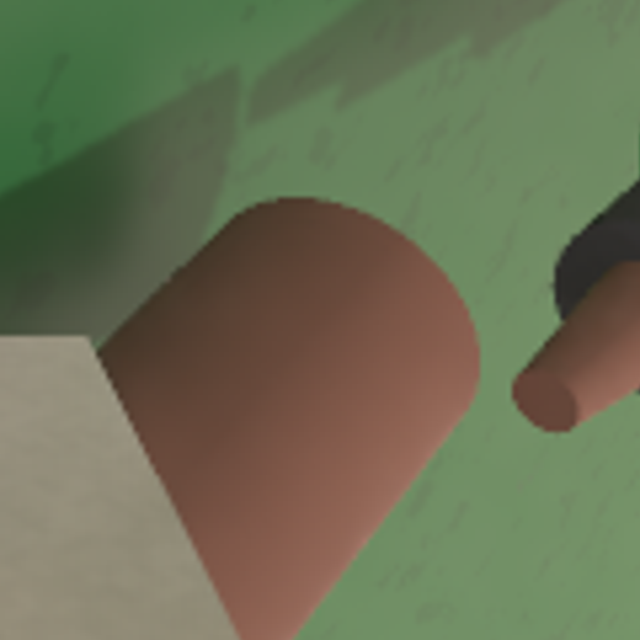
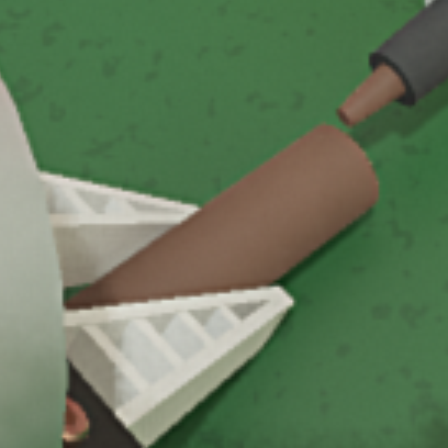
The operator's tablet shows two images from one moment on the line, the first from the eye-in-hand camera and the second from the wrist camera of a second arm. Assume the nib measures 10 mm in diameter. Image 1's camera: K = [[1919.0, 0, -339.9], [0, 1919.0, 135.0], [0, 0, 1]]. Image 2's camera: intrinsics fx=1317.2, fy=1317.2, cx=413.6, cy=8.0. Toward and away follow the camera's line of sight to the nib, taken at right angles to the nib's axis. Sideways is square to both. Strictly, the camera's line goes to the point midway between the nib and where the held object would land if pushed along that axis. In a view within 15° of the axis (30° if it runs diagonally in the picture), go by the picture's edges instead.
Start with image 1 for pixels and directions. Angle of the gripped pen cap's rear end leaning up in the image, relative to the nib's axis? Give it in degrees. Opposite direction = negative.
-8
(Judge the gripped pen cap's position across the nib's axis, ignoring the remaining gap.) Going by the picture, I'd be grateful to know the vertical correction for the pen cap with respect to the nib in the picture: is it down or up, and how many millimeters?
Down, 7.9 mm
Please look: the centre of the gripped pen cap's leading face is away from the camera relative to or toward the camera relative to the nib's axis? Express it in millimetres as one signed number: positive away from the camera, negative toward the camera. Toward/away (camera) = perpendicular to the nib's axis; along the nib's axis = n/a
4.8
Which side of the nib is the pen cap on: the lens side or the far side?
the far side
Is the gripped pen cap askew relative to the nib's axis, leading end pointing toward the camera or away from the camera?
away
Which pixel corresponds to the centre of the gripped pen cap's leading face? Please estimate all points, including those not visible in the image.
[337, 321]
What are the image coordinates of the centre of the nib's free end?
[545, 401]
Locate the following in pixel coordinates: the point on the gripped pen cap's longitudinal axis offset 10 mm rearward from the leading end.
[229, 443]
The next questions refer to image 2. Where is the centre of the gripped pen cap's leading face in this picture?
[346, 164]
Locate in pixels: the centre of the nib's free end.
[344, 118]
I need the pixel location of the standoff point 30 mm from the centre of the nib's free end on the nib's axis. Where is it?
[162, 266]
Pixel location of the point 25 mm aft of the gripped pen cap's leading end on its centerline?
[201, 270]
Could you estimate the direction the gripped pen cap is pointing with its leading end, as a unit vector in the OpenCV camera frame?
[0.70, -0.47, 0.54]
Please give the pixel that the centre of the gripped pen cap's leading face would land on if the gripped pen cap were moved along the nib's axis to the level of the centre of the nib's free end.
[352, 159]
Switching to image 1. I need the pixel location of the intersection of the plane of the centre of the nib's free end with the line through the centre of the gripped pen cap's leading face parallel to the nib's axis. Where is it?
[352, 310]
